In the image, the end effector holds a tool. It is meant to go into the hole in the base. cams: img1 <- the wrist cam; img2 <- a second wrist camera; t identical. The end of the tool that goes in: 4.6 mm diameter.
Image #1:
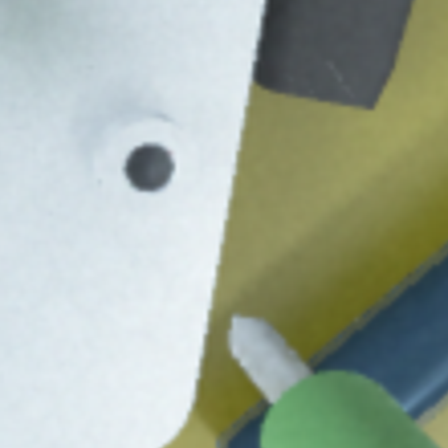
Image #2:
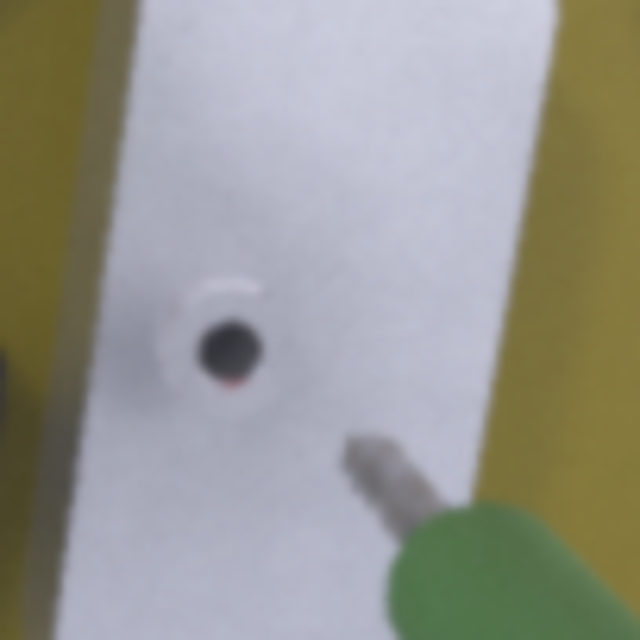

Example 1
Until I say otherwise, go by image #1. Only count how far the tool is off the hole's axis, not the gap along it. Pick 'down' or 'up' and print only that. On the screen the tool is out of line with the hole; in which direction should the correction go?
up
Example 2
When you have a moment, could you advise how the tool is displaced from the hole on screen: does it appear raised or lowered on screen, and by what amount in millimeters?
Lowered, 4 mm
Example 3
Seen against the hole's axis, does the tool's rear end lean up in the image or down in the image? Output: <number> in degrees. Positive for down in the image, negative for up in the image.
-2
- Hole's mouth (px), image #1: [150, 168]
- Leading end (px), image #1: [235, 319]
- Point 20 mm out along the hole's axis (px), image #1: [185, 212]
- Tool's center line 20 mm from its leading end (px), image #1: [290, 386]
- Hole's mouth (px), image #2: [230, 353]
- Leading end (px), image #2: [349, 436]
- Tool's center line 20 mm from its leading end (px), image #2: [422, 524]
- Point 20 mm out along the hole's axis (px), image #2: [277, 408]
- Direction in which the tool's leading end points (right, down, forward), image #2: [0.00, -0.27, 0.96]
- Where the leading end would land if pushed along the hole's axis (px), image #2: [232, 307]
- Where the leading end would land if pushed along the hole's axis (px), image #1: [148, 202]
